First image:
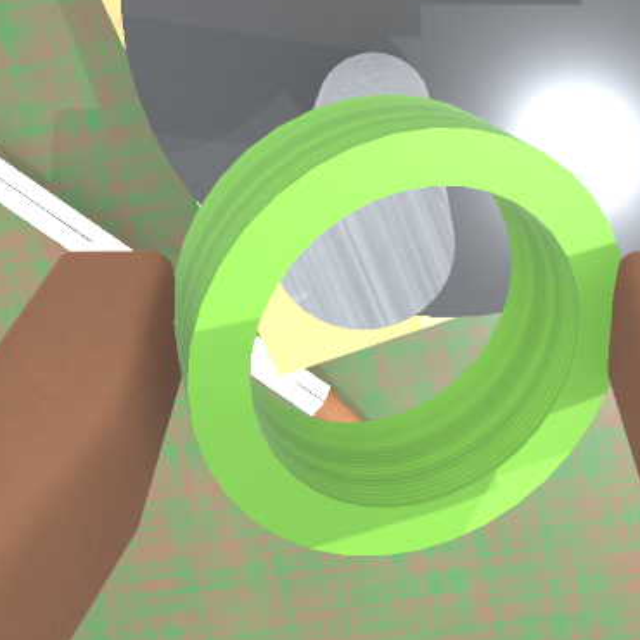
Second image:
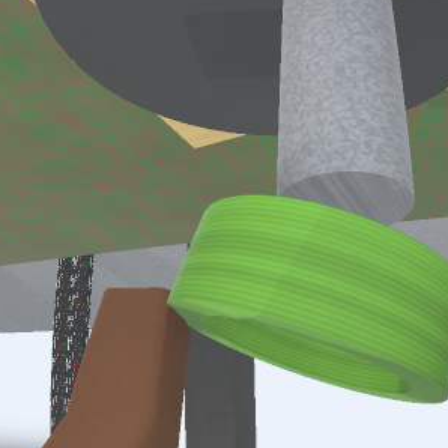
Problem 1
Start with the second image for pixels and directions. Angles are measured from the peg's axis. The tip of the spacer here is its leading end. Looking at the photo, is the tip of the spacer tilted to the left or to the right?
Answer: To the right.
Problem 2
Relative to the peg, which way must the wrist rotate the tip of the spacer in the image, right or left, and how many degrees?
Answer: Left, 19 degrees
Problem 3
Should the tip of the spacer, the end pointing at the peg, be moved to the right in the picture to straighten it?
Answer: No
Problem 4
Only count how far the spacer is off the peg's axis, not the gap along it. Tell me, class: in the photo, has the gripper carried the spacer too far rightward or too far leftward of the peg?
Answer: It has carried it too far leftward.
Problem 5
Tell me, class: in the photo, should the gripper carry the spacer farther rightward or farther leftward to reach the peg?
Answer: It should carry it farther rightward.
